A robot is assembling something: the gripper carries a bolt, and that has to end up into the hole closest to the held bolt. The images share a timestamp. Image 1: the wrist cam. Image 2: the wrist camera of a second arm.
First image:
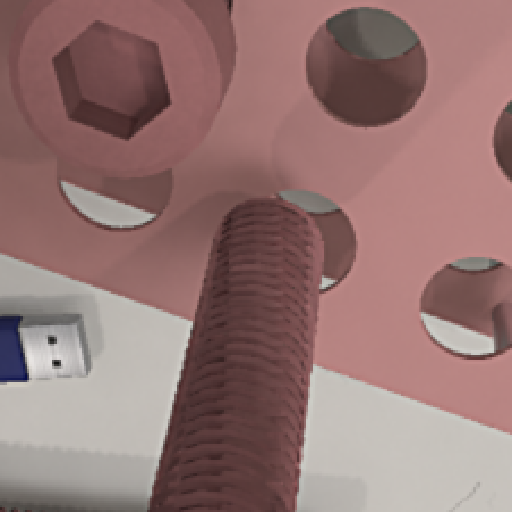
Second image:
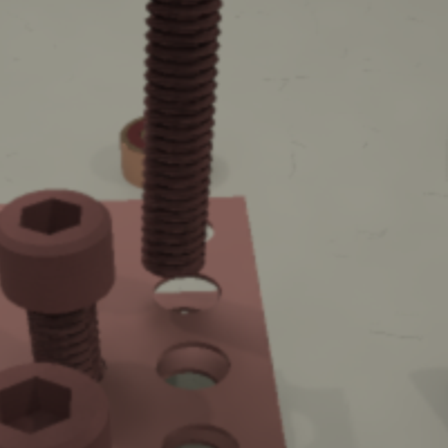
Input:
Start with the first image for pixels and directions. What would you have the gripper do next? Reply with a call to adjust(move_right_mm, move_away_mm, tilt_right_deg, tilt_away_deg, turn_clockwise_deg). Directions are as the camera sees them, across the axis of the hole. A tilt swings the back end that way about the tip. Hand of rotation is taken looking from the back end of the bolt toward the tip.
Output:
adjust(4.1, 4.0, -2, -3, 0)
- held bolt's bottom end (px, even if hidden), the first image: (269, 244)
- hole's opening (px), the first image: (298, 244)
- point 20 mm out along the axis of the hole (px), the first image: (285, 301)
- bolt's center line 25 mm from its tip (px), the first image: (253, 334)
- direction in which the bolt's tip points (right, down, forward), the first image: [0.00, -0.54, 0.84]
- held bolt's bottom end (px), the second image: (173, 263)
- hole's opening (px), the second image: (187, 292)
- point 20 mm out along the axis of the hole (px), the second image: (186, 223)
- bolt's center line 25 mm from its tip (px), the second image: (177, 167)
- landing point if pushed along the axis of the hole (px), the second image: (173, 303)
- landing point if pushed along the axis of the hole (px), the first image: (278, 213)
